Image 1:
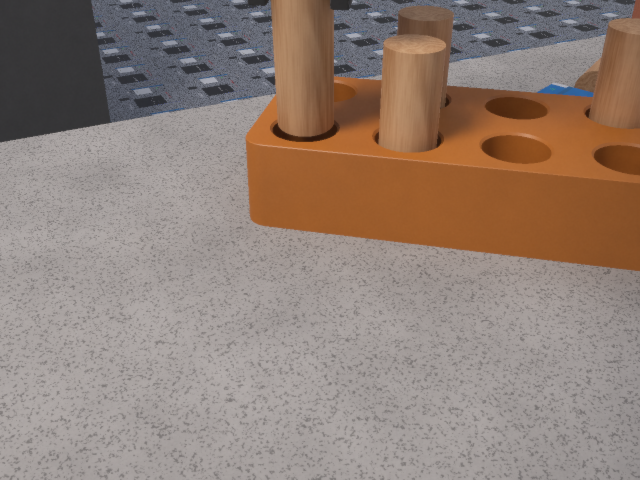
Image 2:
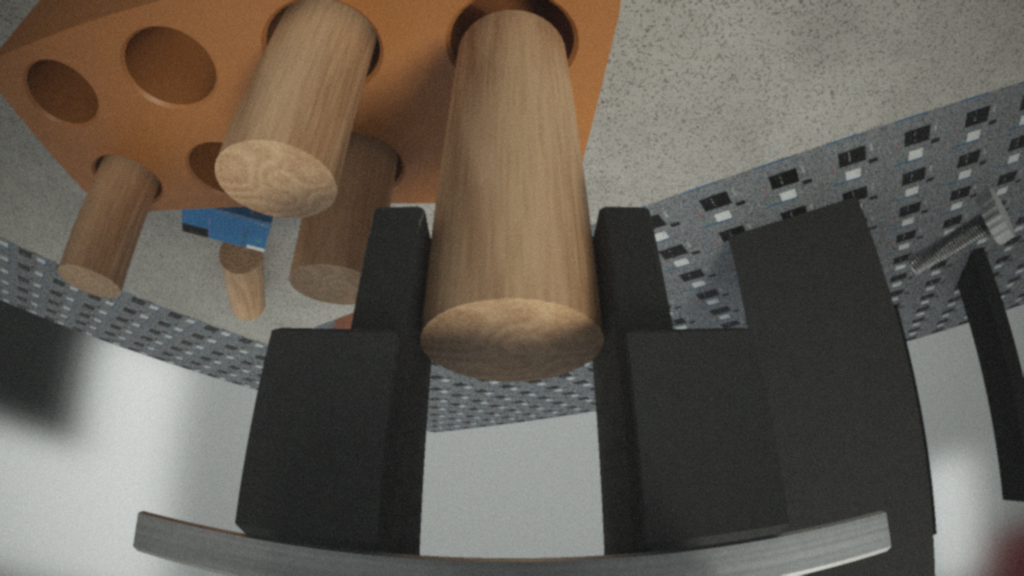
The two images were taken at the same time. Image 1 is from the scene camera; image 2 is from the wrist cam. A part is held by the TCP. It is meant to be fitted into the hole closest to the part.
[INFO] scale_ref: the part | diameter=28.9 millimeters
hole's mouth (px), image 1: (304, 127)
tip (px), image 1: (305, 121)
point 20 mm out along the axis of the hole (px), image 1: (304, 90)
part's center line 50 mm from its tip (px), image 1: (303, 28)
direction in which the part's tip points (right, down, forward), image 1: [0.01, 0.77, 0.64]
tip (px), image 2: (512, 57)
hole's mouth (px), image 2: (512, 44)
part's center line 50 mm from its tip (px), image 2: (512, 186)
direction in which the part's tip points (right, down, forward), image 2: [0.00, -0.84, 0.55]
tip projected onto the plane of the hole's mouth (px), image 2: (511, 52)
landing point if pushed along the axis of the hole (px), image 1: (306, 125)
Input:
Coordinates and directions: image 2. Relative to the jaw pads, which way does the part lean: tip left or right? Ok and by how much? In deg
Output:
0°
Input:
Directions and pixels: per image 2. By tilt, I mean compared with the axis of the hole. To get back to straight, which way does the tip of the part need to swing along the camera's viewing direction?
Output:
Toward the camera
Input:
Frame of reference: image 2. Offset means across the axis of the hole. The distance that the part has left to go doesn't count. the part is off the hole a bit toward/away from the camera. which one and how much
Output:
away, 2.7 mm
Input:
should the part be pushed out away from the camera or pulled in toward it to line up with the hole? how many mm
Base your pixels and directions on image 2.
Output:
pulled in toward the camera, 2.7 mm
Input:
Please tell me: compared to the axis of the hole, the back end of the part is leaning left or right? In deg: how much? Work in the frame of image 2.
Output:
0°
